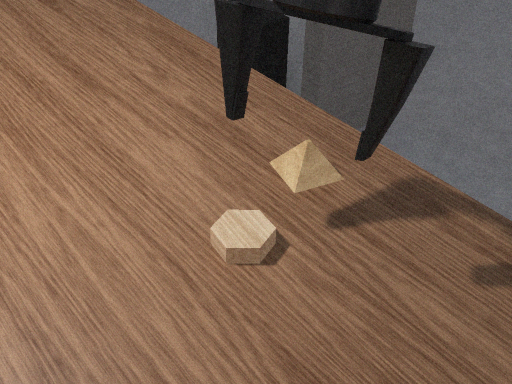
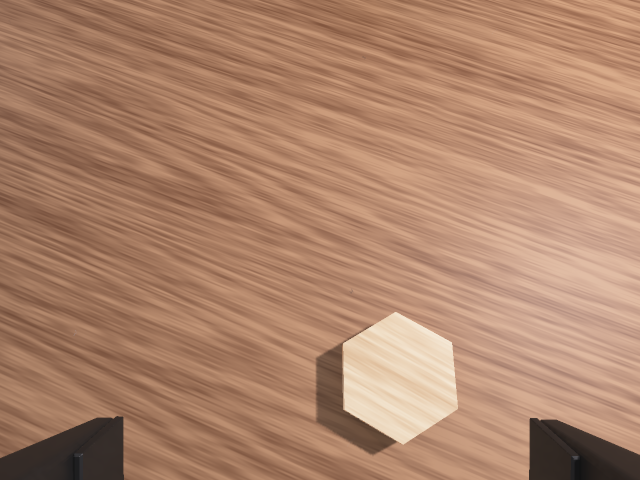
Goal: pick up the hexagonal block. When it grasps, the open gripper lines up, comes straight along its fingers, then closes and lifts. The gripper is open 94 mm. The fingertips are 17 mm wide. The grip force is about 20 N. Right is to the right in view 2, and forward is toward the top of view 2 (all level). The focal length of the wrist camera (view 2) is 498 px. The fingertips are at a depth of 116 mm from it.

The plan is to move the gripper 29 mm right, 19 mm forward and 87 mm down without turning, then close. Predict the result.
It's held firmly, and lifts cleanly.
